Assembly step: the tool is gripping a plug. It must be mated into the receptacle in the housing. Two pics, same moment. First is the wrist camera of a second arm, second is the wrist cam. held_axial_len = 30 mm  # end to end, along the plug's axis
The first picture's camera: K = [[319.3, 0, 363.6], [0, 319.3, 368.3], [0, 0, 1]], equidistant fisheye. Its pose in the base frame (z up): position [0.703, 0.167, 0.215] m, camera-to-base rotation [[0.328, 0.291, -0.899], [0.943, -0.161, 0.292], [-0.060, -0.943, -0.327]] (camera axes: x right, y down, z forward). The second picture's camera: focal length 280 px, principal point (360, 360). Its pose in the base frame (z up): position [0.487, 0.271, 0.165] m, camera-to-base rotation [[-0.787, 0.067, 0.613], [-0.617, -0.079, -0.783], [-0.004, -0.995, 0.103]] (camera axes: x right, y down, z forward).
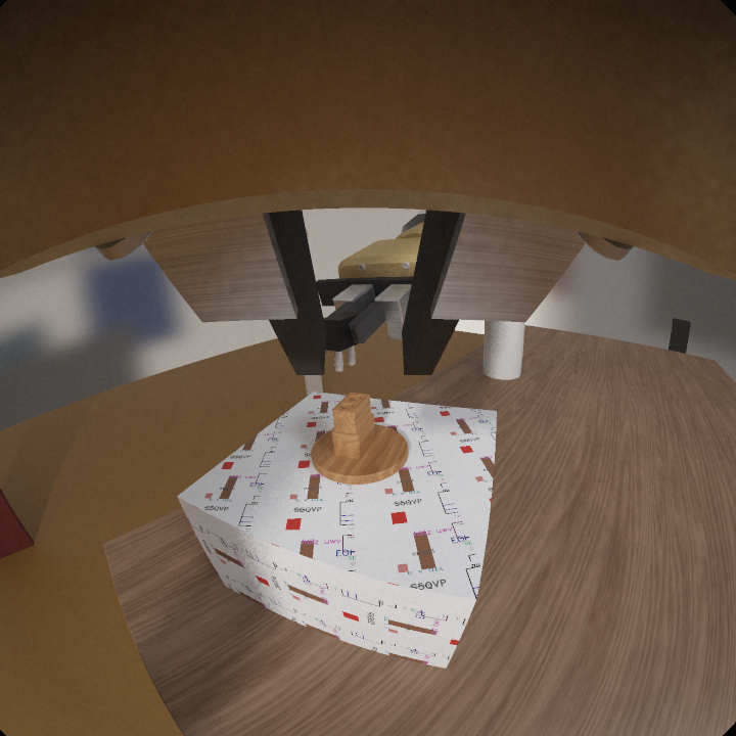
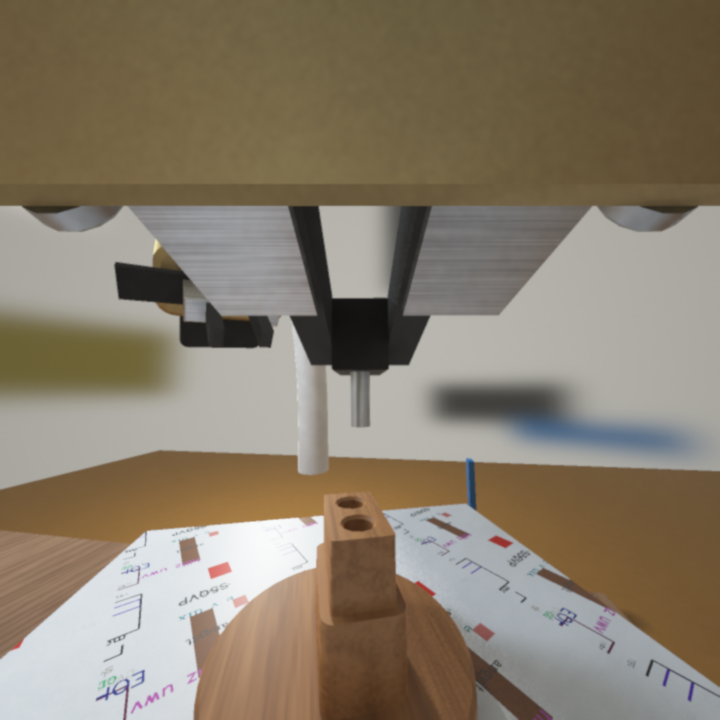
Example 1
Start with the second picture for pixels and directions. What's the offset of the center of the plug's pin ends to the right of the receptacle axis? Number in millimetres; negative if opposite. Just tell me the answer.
1.7

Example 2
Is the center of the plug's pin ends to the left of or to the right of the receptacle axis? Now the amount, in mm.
Right, 1.7 mm

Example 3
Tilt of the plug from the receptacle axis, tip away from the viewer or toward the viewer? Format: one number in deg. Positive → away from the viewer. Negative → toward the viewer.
0

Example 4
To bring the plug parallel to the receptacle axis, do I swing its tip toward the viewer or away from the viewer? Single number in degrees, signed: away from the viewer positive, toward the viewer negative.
0

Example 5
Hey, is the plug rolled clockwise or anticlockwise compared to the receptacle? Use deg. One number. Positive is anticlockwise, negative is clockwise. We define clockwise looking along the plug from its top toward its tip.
-10

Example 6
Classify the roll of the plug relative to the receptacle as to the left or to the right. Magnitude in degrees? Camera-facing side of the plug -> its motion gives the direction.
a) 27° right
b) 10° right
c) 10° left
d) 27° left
c
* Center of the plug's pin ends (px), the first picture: (345, 367)
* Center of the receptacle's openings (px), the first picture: (351, 401)
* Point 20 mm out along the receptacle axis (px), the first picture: (349, 370)
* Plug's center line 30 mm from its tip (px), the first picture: (341, 315)
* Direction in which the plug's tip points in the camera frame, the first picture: [0.06, 0.94, 0.33]
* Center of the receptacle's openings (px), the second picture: (354, 511)
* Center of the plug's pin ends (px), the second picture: (360, 423)
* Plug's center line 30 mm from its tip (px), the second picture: (359, 312)
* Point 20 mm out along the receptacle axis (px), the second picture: (354, 431)
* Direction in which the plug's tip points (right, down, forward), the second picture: [0.00, 0.99, -0.10]
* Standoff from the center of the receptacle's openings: 22.0 mm
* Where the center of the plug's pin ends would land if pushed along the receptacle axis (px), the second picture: (360, 510)
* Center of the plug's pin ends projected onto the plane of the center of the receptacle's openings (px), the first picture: (348, 401)
